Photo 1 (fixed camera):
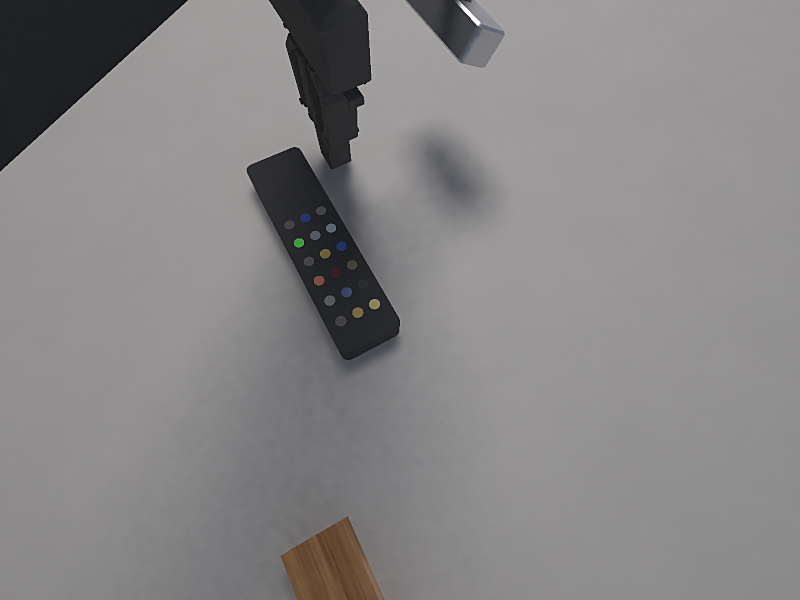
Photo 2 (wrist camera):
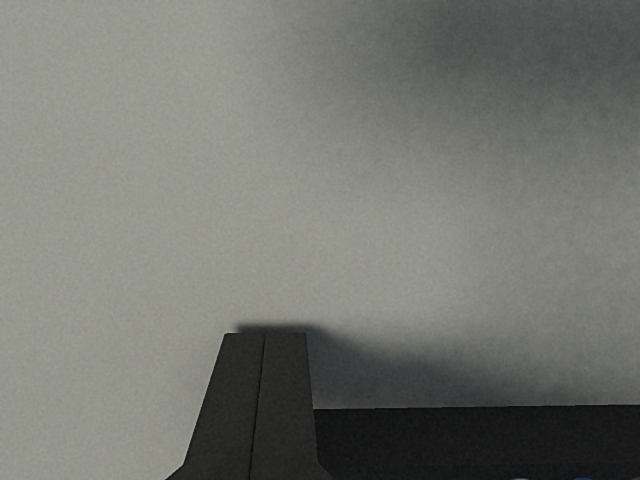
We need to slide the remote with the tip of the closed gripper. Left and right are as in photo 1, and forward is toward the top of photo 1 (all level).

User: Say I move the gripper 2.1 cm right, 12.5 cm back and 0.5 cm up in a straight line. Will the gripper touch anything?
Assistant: Yes.
